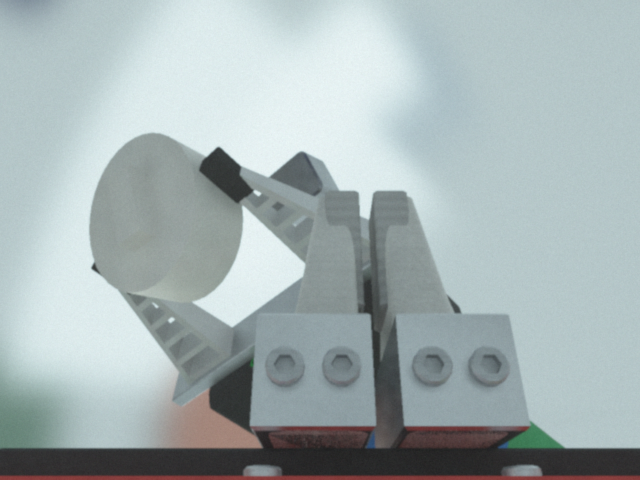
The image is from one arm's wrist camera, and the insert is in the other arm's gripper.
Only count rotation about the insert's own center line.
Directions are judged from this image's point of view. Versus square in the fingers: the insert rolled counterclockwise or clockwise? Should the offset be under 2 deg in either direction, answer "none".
Clockwise
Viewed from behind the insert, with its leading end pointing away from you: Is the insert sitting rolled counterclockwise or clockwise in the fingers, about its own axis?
Counterclockwise
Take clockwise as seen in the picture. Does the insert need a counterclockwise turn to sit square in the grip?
Yes
